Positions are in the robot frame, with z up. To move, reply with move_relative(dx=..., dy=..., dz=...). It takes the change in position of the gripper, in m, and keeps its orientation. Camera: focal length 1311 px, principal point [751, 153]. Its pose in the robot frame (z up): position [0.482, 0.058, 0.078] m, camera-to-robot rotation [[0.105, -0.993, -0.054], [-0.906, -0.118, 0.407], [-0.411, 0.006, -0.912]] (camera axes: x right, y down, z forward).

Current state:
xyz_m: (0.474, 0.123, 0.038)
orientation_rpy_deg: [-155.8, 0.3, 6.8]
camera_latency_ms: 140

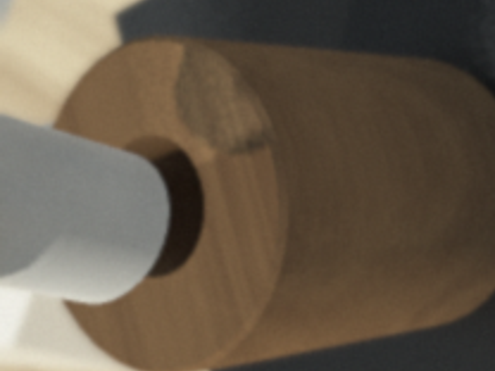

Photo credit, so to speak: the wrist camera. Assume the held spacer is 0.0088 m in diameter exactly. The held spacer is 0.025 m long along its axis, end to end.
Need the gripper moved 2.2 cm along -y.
move_relative(dx=0.000, dy=-0.022, dz=0.000)
